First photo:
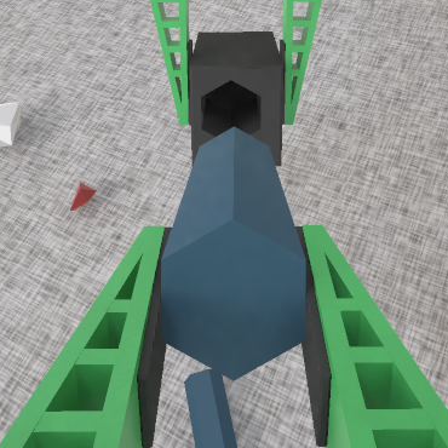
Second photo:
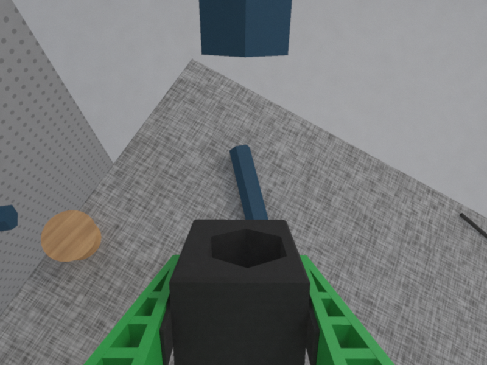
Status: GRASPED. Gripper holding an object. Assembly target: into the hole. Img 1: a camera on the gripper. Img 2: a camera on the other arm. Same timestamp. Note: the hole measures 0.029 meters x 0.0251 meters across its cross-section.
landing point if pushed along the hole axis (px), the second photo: (243, 249)
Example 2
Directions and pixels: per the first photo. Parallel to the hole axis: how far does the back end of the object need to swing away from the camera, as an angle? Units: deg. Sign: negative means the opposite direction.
+12
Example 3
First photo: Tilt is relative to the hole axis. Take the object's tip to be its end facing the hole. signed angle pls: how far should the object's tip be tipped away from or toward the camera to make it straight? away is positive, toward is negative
-12°
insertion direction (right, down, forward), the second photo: [0.00, 0.97, 0.26]
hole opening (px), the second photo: (246, 245)
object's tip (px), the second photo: (244, 53)
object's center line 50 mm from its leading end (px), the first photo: (234, 208)
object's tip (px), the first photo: (234, 166)
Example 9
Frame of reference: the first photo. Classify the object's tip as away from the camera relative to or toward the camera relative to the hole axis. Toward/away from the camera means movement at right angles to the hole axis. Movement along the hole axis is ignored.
toward
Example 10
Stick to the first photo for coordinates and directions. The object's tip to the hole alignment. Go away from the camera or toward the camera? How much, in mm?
away, 2.7 mm
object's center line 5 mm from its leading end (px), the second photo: (244, 33)
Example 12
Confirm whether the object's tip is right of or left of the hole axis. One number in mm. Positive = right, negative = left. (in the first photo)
+1.1
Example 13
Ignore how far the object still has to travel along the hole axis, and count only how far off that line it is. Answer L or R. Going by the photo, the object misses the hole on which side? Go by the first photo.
R
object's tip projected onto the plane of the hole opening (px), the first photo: (233, 107)
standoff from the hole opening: 60.0 mm
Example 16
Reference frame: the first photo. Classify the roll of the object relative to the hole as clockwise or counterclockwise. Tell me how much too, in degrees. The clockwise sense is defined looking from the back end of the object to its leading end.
0°
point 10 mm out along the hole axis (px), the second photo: (246, 217)
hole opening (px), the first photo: (231, 113)
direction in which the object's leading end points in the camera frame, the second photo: [-0.01, 0.89, 0.46]
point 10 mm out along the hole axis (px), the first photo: (231, 121)
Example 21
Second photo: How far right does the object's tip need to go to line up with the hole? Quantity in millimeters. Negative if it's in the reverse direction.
+1.1
